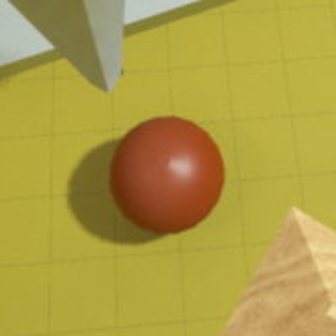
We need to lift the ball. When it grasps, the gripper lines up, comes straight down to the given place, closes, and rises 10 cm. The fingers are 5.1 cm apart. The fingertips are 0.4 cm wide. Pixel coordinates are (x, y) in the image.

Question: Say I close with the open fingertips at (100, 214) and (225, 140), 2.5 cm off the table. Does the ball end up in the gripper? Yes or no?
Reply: Yes
